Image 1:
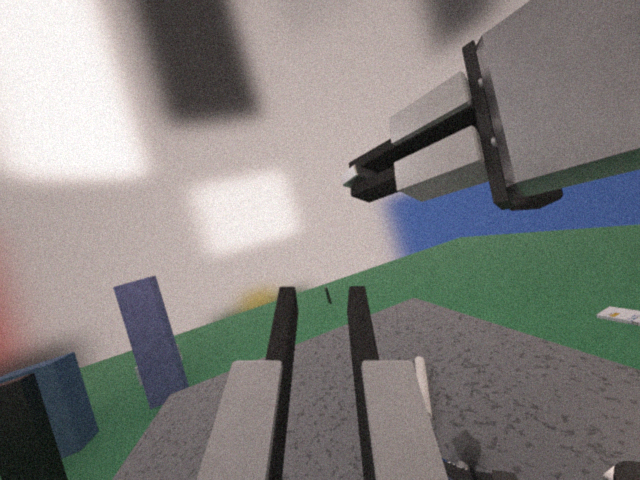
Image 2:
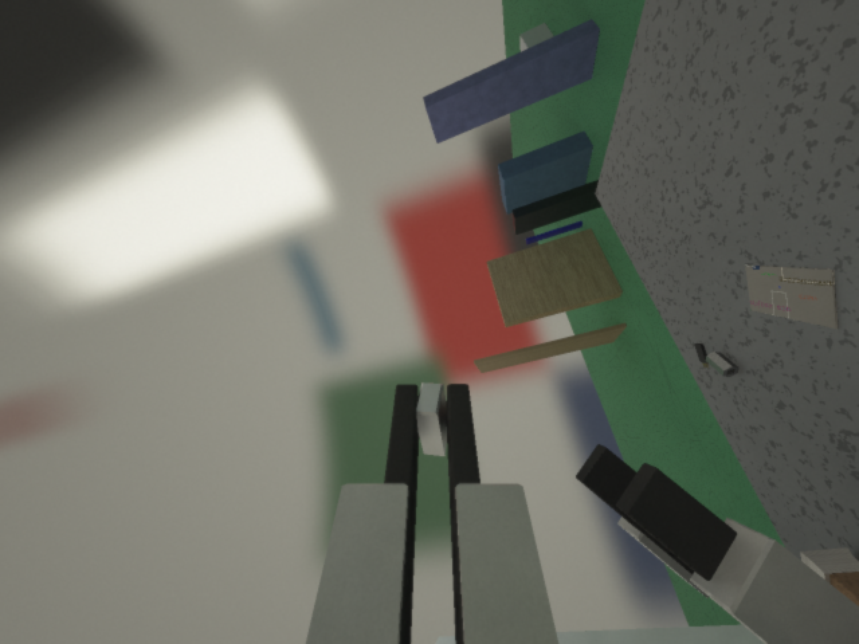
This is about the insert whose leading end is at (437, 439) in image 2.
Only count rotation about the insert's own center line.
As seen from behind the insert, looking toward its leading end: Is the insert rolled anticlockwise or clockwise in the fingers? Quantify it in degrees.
10° clockwise

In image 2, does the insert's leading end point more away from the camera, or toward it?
Away

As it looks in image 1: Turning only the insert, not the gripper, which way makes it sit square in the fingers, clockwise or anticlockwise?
Clockwise

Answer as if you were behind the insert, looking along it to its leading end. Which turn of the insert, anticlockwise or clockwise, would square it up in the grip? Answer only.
Anticlockwise

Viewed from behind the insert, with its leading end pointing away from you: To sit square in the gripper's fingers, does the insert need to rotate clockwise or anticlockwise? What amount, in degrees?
10° anticlockwise
